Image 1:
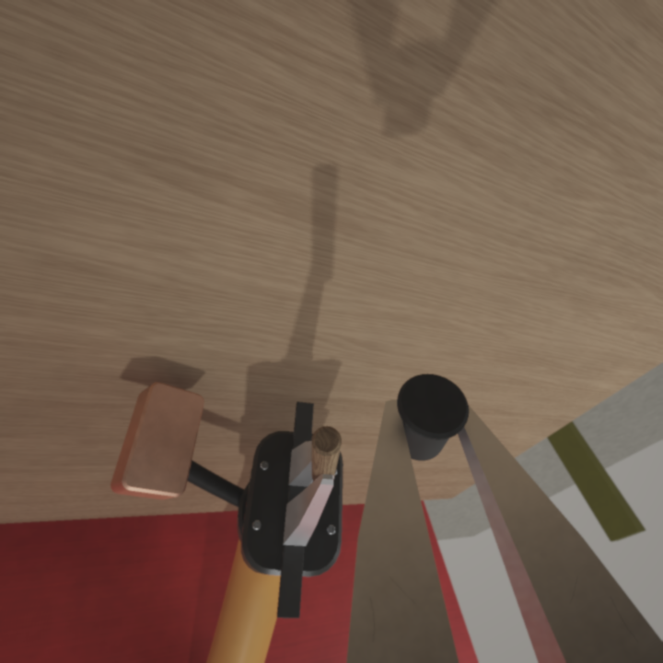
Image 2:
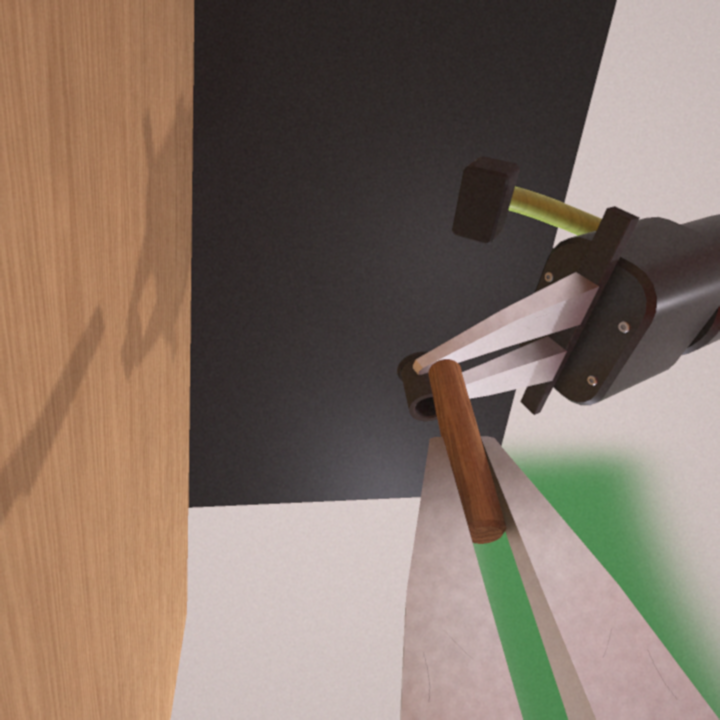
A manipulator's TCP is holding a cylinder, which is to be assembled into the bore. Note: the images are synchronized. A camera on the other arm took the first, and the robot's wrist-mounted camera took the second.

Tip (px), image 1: (326, 439)
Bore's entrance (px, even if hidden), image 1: (418, 435)
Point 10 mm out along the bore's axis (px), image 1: (413, 445)
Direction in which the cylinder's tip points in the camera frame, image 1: [0.04, -0.53, -0.84]
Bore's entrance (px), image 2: (430, 408)
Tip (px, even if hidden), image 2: (443, 368)
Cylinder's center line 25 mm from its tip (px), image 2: (457, 425)
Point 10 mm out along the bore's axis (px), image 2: (435, 427)
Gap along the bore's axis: 8 mm
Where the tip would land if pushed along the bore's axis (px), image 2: (438, 352)
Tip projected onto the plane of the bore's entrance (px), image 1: (326, 430)
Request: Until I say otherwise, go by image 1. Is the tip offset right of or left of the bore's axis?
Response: Left
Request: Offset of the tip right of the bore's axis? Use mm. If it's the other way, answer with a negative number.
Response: -30
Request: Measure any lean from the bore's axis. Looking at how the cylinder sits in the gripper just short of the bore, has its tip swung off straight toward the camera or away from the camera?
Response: Its tip has swung 4° toward the camera.
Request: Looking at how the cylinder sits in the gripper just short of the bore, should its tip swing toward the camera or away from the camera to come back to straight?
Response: Its tip should swing 4° away from the camera.
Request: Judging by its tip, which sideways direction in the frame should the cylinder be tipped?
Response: Left
